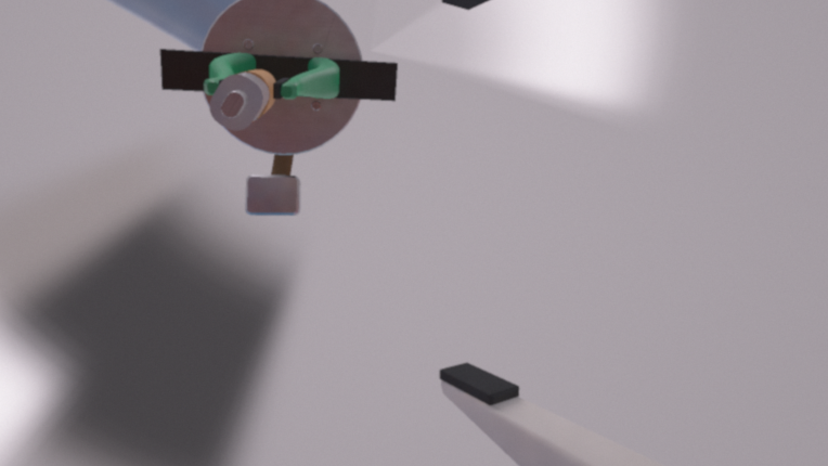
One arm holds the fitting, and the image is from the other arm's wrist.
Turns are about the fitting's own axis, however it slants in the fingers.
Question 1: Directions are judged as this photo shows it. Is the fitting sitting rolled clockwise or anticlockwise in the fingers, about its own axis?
Clockwise

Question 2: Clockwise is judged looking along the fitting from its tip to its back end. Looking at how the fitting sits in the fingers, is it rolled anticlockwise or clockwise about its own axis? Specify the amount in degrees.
Clockwise, 30.6°

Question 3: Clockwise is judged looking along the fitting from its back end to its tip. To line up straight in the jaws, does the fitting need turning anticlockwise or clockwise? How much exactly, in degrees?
Clockwise, 30.6°
